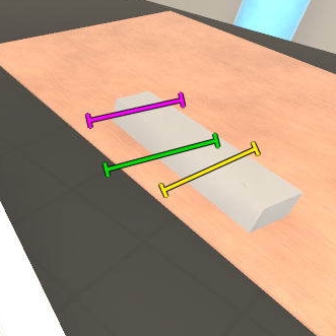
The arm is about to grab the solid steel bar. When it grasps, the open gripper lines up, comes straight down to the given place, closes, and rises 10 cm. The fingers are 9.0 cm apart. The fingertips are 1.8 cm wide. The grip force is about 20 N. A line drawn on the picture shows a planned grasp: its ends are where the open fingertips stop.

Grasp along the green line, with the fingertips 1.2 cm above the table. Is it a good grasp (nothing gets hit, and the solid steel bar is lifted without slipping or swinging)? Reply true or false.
true
